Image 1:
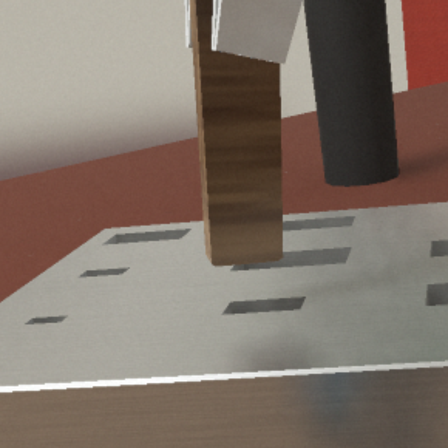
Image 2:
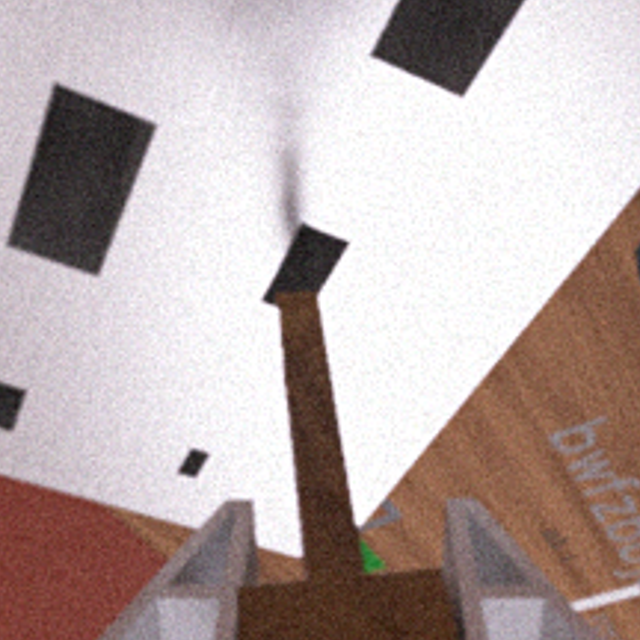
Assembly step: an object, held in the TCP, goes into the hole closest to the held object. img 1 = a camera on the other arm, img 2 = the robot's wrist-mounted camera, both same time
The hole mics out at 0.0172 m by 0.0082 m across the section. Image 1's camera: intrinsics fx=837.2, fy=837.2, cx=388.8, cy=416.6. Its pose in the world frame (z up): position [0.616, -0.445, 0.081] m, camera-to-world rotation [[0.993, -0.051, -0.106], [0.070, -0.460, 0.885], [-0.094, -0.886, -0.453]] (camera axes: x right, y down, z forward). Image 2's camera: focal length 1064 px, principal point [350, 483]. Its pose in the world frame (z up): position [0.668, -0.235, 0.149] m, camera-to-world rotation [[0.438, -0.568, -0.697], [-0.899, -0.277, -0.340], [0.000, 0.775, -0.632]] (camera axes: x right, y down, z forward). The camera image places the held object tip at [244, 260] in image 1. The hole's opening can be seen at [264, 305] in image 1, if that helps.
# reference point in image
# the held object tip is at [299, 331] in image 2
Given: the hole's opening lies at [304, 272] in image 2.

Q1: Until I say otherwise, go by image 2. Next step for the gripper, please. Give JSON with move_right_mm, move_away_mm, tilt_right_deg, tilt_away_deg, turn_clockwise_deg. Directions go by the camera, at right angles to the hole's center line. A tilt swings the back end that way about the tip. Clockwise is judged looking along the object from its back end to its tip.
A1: {"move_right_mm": 0.4, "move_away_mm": -2.5, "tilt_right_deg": -6, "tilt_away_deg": 7, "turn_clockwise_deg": 26}
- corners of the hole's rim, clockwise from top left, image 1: [230, 301], [306, 296], [300, 309], [221, 314]
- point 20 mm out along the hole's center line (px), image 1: [248, 213]
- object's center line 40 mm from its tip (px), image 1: [236, 56]
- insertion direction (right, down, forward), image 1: [0.09, 0.89, 0.45]
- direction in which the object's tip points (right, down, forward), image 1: [-0.05, 0.86, 0.51]
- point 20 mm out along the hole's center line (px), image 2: [300, 365]
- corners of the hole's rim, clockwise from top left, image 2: [302, 221], [353, 241], [305, 319], [257, 302]
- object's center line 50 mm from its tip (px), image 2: [334, 593]
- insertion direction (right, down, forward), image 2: [0.00, -0.78, 0.63]
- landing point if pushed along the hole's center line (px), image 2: [301, 285]
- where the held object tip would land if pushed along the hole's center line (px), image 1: [252, 307]
